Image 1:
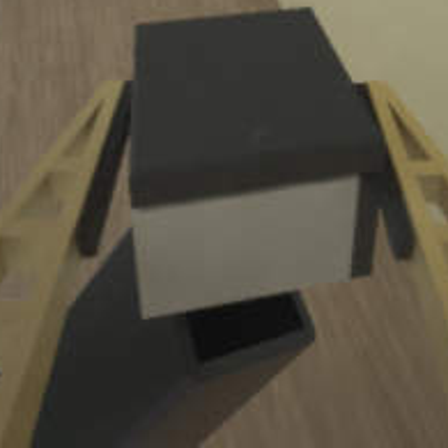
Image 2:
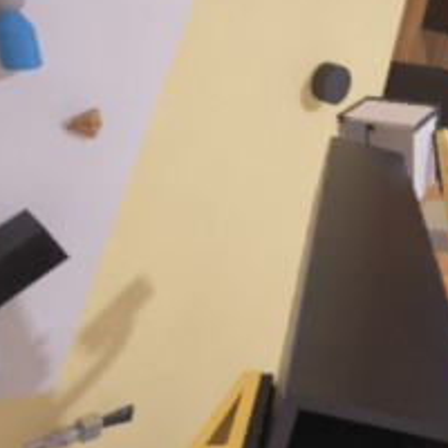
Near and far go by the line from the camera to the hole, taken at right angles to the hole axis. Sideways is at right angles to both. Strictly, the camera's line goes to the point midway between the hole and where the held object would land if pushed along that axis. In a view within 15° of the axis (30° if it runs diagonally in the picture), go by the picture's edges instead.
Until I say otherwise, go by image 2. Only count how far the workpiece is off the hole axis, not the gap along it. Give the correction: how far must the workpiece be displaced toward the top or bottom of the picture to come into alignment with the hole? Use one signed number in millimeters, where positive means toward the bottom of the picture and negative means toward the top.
-1.7 mm
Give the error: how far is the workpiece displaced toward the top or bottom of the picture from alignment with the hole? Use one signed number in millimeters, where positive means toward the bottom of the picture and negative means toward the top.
+1.7 mm
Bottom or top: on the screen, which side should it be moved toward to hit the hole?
top
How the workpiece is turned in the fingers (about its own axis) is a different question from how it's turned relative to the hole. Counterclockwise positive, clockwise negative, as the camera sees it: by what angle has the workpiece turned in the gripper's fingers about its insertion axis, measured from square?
-16°
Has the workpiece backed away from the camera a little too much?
No
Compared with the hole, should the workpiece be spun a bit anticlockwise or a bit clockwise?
anticlockwise
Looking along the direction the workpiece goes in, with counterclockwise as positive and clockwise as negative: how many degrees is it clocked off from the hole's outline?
-17°
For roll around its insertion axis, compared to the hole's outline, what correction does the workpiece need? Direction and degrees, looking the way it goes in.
Counterclockwise 17°
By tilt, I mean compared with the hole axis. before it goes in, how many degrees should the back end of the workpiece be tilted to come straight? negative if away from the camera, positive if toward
-28°
